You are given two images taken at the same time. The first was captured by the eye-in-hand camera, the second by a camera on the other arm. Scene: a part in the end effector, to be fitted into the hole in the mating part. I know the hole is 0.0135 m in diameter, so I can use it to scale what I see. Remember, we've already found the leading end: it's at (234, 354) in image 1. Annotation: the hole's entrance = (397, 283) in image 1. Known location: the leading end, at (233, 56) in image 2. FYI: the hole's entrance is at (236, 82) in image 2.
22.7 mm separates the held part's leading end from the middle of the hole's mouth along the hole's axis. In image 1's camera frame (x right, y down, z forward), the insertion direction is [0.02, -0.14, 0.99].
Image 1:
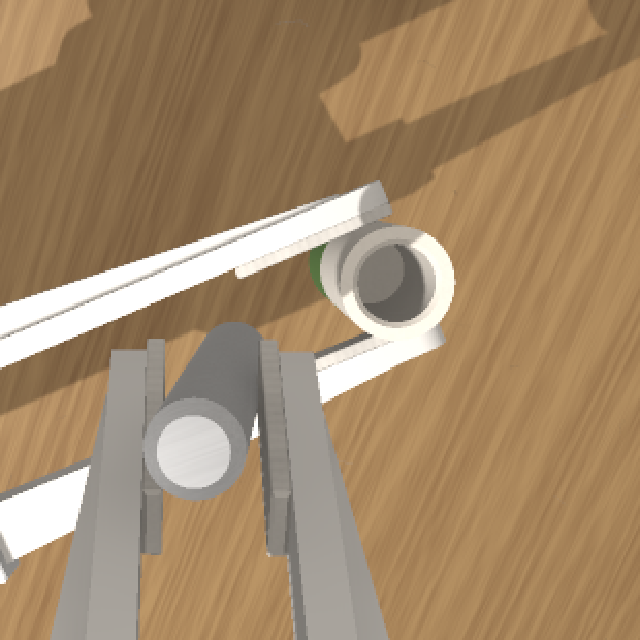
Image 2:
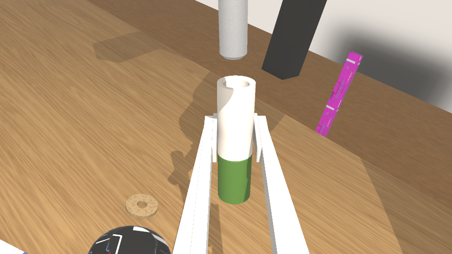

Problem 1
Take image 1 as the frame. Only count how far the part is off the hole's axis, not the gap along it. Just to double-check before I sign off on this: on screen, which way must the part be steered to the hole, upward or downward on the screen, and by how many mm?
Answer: Upward, 10 mm
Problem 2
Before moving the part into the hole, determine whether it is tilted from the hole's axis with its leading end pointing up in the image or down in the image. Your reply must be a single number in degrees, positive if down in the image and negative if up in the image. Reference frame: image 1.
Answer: 0
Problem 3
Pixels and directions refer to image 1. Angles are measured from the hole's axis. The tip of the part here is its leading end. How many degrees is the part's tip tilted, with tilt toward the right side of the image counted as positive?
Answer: 4°
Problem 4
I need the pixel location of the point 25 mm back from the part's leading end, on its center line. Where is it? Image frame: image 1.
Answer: (225, 376)
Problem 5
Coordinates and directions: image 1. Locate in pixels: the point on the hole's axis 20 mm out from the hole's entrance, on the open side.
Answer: (414, 292)
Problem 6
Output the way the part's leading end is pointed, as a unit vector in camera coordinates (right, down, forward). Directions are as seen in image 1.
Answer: [0.10, -0.15, 0.98]
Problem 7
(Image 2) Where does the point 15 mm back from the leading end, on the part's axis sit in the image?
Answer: (233, 17)
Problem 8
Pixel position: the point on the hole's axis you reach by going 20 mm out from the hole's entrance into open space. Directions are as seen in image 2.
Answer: (237, 43)
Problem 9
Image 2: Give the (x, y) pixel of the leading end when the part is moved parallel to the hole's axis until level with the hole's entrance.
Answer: (232, 108)
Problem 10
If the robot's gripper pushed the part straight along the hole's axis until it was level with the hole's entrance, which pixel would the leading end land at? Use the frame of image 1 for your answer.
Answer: (231, 339)
